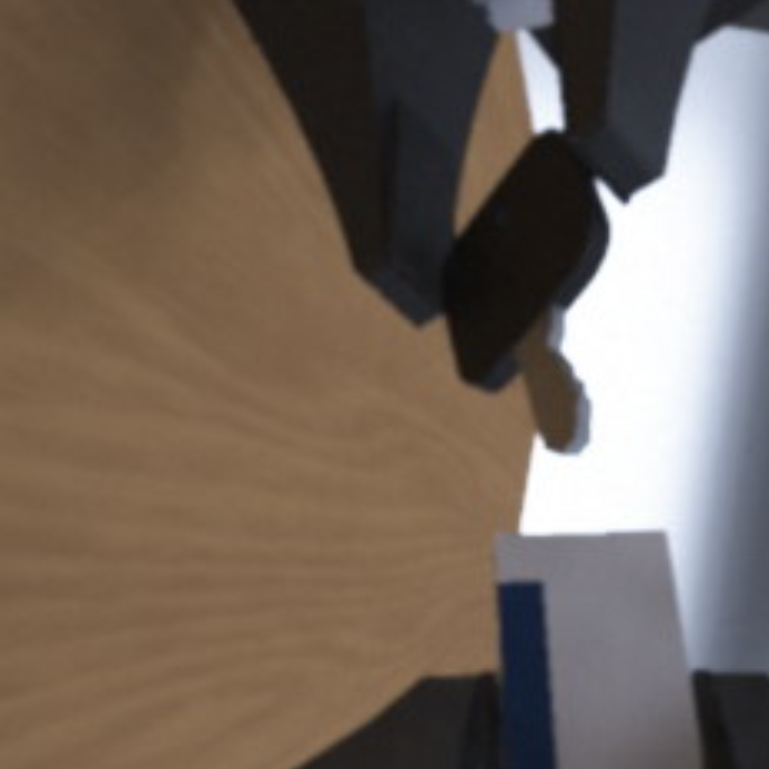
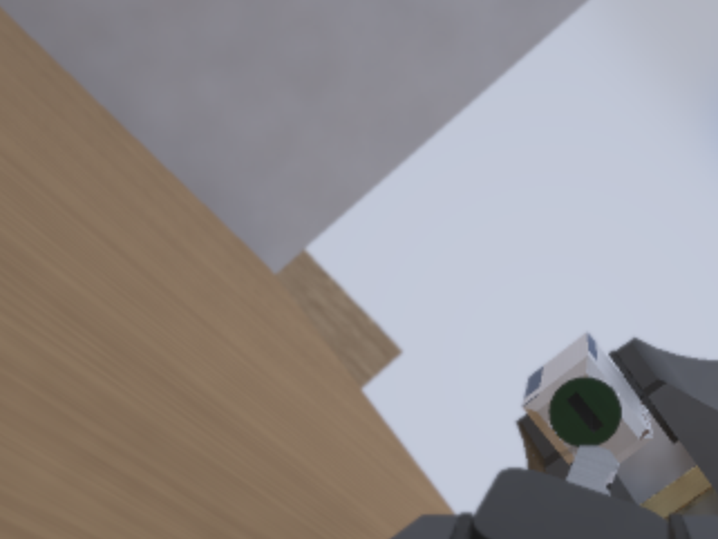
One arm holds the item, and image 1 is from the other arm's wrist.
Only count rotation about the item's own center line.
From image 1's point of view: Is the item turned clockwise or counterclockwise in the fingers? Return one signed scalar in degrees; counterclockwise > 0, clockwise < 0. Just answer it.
16.9
